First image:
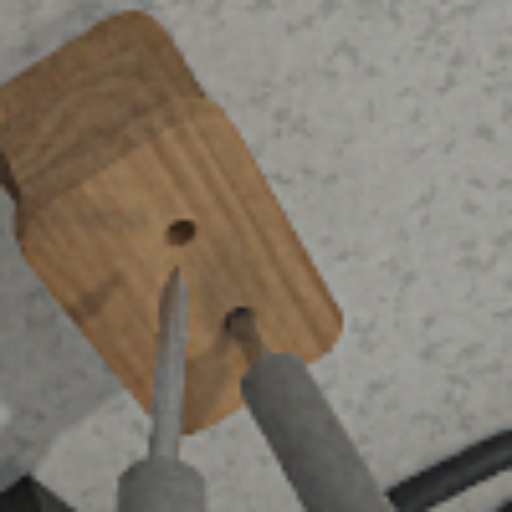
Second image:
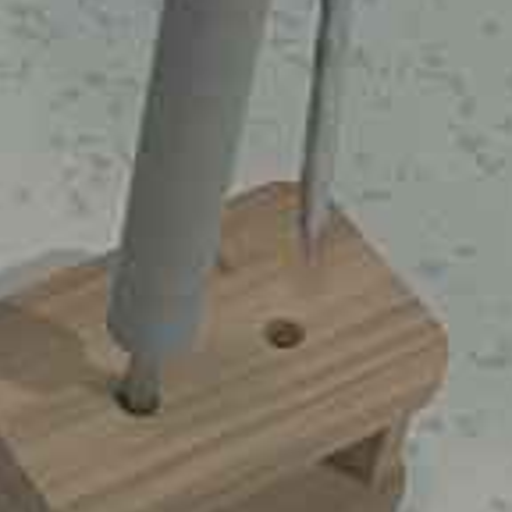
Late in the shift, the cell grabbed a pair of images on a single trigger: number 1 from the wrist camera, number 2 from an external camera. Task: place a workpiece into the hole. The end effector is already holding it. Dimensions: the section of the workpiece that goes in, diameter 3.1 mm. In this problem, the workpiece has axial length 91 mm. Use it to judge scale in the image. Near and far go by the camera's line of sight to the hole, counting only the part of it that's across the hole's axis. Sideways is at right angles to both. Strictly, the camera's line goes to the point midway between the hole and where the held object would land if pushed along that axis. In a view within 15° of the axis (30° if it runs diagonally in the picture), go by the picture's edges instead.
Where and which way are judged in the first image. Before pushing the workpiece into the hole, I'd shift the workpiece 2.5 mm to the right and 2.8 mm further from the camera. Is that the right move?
No. Tilt the workpiece's back end 19.2° to the right and 9.1° further from the camera, pivoting on its leading end. Then make that move, and guide it straight in.
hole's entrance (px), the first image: (181, 235)
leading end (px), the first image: (175, 268)
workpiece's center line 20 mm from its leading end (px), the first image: (168, 385)
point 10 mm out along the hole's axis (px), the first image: (209, 283)
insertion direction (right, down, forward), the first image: [-0.36, -0.64, 0.67]
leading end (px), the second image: (306, 253)
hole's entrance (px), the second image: (283, 331)
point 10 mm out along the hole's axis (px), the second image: (299, 269)
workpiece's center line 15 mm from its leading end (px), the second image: (322, 117)
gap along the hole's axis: 8.0 mm
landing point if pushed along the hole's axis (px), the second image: (293, 303)
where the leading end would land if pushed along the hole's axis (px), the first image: (153, 230)
